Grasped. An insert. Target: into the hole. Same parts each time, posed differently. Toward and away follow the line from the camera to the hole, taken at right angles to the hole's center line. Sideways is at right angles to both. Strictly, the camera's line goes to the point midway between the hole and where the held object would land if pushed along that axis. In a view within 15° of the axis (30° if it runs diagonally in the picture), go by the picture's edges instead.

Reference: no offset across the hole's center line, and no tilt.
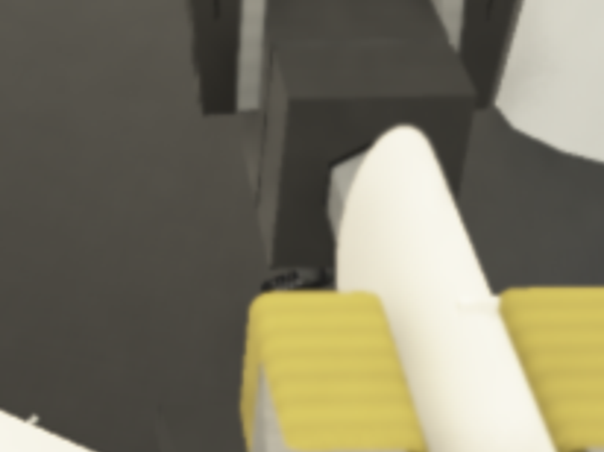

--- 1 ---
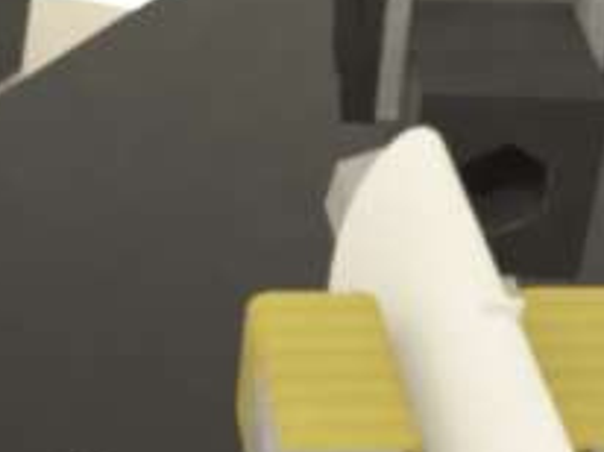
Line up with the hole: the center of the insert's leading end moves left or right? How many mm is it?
9.9 mm right
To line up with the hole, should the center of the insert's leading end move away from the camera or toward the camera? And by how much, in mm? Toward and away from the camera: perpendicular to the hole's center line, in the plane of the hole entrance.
3.5 mm away
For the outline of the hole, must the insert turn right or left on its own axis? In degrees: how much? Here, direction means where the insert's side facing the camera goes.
8.9° left
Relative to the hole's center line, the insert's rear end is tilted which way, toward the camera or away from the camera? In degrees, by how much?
7.2° away
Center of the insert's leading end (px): [369, 186]
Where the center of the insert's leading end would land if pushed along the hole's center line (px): [368, 180]

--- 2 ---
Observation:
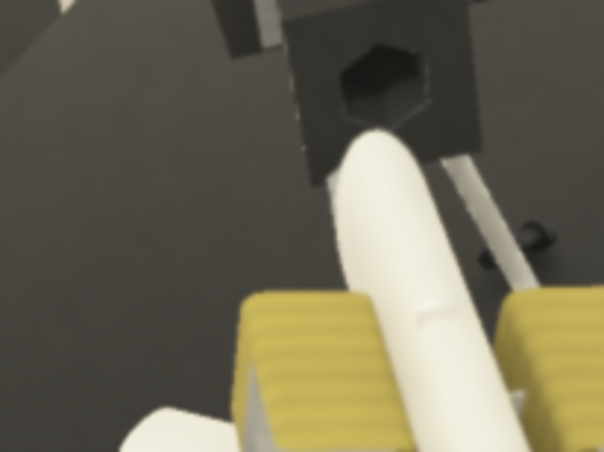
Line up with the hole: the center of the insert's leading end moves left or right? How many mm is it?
3.2 mm right
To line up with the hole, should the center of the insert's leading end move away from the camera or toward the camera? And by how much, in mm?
3.3 mm toward
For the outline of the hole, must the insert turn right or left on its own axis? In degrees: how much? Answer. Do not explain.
0.8° right
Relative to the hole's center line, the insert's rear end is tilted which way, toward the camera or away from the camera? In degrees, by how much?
3.3° away
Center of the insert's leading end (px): [370, 186]
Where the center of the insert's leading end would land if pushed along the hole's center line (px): [356, 133]

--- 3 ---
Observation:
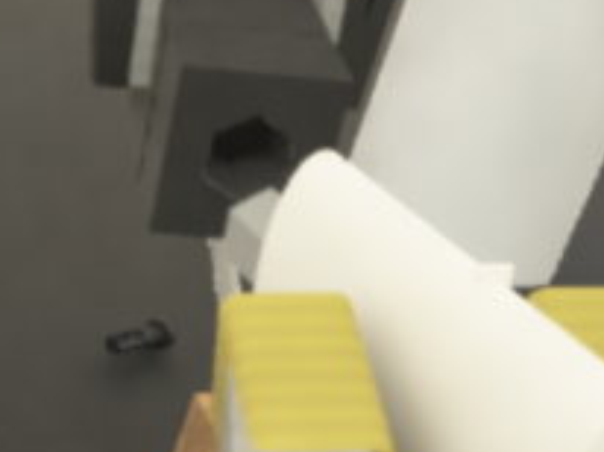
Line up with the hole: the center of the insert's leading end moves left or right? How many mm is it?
0.8 mm right
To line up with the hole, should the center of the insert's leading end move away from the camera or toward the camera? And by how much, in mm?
1.3 mm toward
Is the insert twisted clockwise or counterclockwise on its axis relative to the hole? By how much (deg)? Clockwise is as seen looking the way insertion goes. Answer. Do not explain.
0.6° clockwise
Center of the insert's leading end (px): [260, 229]
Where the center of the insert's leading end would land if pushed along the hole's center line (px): [243, 176]

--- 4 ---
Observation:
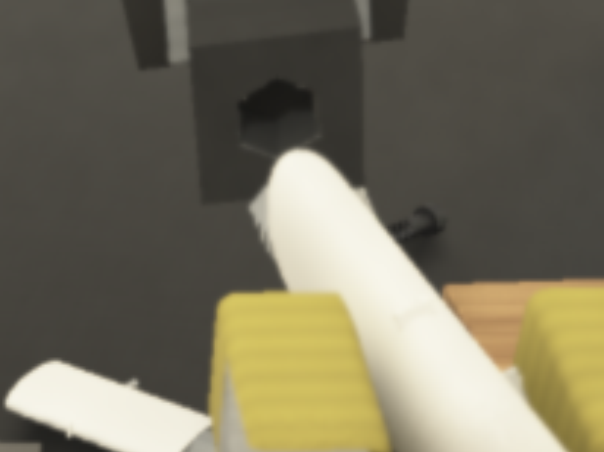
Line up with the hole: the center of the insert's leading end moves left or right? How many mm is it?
0.1 mm left
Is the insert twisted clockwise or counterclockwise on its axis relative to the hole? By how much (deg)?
15.1° counterclockwise
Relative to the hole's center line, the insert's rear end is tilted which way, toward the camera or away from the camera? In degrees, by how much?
0.6° toward
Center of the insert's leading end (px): [291, 205]
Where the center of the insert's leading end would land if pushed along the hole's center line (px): [279, 119]

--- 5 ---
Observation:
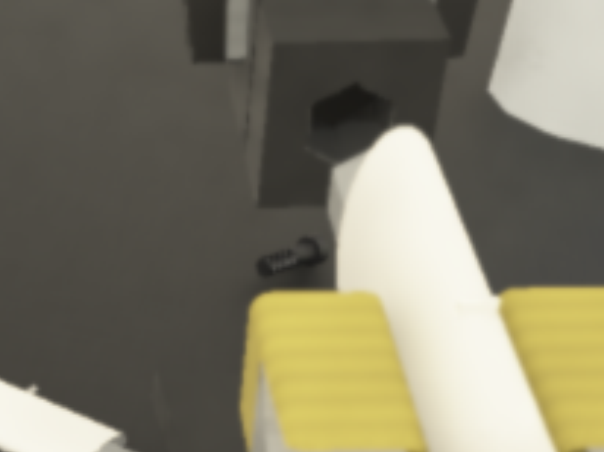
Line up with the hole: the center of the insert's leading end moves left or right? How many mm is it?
0.0 mm
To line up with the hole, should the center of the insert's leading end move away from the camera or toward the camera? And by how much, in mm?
0.0 mm
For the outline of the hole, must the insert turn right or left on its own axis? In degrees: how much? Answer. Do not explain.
0.0°
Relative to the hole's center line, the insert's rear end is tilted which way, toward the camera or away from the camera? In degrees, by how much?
0.0°
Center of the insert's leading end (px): [369, 186]
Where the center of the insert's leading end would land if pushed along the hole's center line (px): [349, 126]

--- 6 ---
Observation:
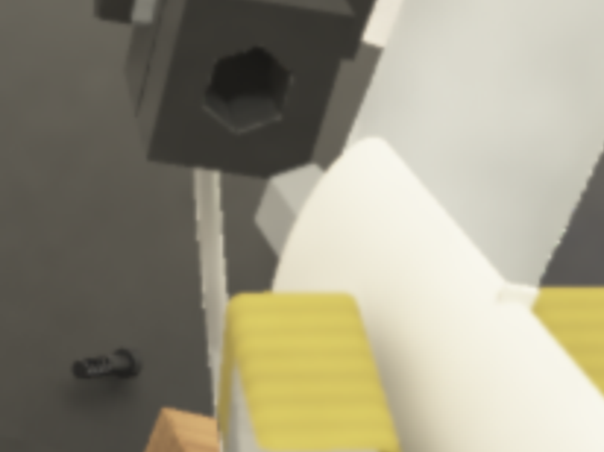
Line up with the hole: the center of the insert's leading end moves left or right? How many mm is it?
0.2 mm left
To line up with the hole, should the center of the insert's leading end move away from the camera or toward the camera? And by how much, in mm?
4.6 mm toward
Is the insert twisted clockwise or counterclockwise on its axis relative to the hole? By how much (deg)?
4.5° clockwise
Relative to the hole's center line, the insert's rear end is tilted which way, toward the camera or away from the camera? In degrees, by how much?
6.0° away
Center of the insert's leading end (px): [297, 203]
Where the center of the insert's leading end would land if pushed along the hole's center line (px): [268, 133]

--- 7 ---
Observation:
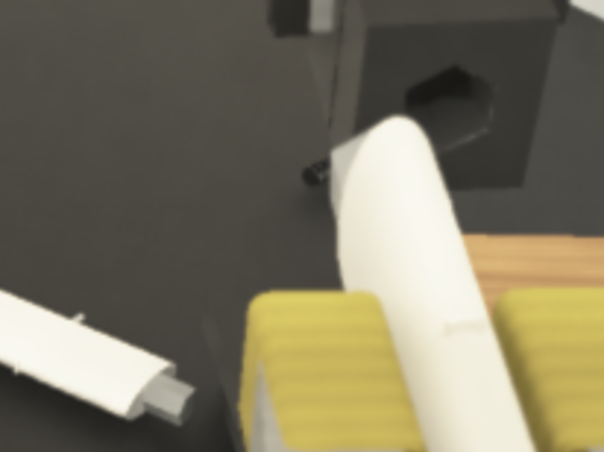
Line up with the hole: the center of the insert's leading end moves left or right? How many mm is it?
6.9 mm right
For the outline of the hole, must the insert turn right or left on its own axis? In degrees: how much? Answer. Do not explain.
3.3° right
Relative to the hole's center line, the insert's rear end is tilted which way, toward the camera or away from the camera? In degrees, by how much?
0.4° away
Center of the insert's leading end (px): [370, 166]
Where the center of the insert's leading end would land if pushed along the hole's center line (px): [363, 140]
